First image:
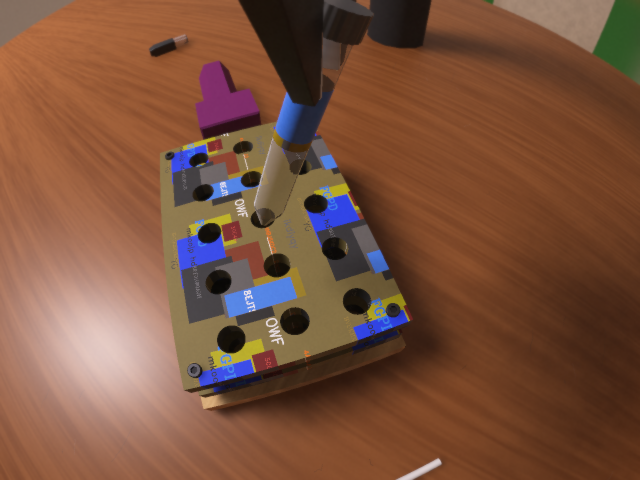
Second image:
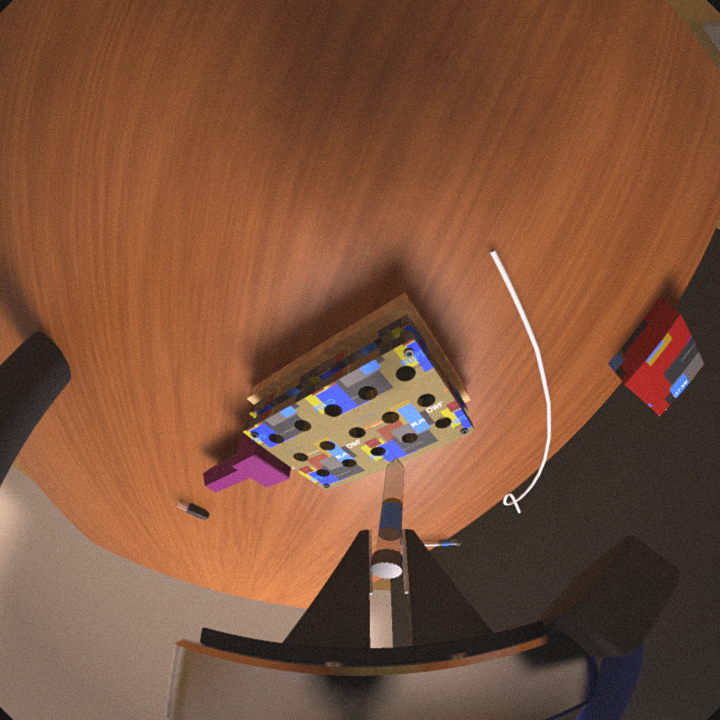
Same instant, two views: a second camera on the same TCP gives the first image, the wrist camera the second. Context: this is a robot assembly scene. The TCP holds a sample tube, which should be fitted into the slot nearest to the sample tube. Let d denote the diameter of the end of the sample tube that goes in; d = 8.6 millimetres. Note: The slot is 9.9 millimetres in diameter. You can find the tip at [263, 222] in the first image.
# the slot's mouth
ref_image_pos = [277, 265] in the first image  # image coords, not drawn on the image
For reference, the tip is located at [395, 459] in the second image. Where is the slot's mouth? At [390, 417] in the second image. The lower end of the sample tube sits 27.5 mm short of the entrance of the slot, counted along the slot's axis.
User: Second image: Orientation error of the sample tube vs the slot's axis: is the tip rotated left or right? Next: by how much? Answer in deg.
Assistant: right, 6 degrees

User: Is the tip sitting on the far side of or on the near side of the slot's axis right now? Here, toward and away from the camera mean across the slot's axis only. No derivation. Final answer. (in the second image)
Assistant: far side

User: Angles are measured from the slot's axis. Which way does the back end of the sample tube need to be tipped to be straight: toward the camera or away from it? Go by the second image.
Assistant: The back end needs to be tipped away from the camera.

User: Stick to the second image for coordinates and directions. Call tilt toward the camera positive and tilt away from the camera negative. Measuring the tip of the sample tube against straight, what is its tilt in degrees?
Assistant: -18°
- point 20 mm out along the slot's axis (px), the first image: [270, 234]
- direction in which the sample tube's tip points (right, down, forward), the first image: [-0.32, 0.55, 0.77]
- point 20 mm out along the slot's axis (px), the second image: [393, 446]
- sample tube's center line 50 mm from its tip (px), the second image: [389, 539]
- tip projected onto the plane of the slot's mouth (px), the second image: [392, 418]
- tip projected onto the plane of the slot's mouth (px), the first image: [274, 266]
